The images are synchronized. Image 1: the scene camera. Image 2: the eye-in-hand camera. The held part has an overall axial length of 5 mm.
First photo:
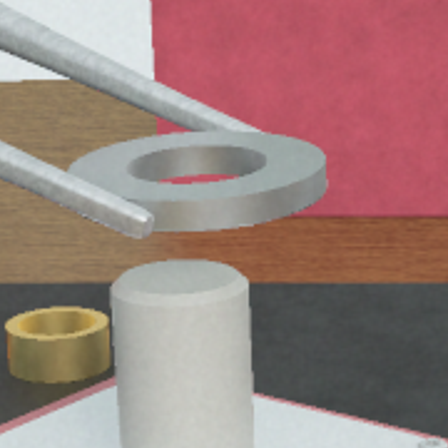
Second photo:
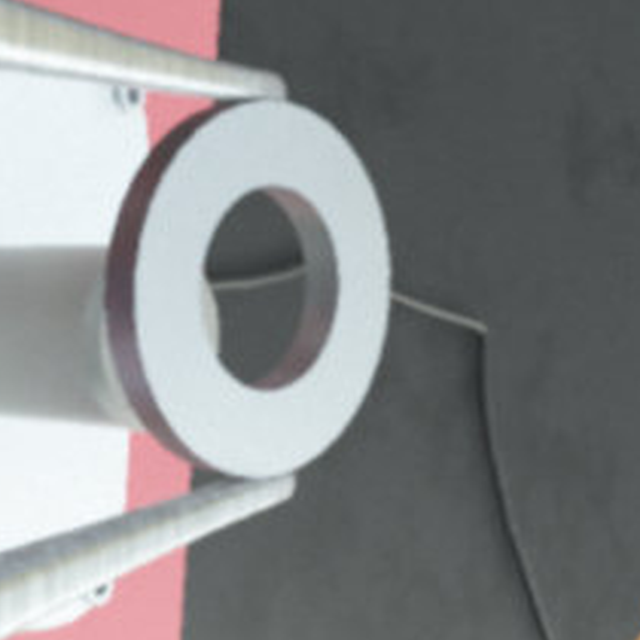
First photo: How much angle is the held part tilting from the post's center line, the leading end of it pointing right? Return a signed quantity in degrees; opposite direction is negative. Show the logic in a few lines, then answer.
Leading end at [198, 193]
10 mm back along its center line: [194, 131]
If it were straight, that would be at [196, 131]
The difference has a component of 1.3 px left
At about 6.45 px/mm, that's 1.3 / 6.45 = 0.2 mm
Its tail end leans asin(0.2 / 10) = 1° that way, so its leading end points right
Answer: +1

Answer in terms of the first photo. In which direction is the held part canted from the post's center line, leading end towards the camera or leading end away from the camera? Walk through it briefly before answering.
Leading end at [198, 193]
10 mm back along its center line: [194, 131]
If it were straight, that would be at [196, 131]
The difference has a component of 0.4 px towards the camera
At about 1.43 px/mm, that's 0.4 / 1.43 = 0.3 mm
Its tail end leans asin(0.3 / 10) = 2° that way, so its leading end points away from the camera
Answer: away

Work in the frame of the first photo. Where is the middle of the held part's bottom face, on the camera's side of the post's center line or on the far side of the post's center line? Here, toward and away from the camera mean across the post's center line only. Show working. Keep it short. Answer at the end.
The first photo: leading end at [198, 193], post at [179, 276]
The second photo: leading end at [239, 286], post at [161, 337]
Let g be the gap along the axis, d the offset away from the first photo's camera, and s the offset to the right in the first photo
s ≈ 3.7 mm
In the first photo it looks 12.8 mm out along the axis: 0.96 g + 0.29 d = 12.8
In the second photo it looks -5.9 mm across the axis (down is positive): -0.77 d - 0.63 s = -5.9
Solving: g = 11.9 mm, d = 4.6 mm
Answer: far side

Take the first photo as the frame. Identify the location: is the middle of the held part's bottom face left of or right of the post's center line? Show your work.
Leading end at [198, 193], post at [179, 276]
Gap along the axis ≈ 12.0 mm
Pushed straight on, it lands at [202, 267]
Its miss has a component of 23.7 px right
Scale that way ≈ 6.34 px/mm
Offset = 23.7 / 6.34 = 3.7 mm
Answer: right
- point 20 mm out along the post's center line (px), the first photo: [172, 151]
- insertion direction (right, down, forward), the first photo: [0.02, 0.94, 0.34]
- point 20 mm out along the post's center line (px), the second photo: [292, 342]
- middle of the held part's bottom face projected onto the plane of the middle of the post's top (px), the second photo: [163, 285]

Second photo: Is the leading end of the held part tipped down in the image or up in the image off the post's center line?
up
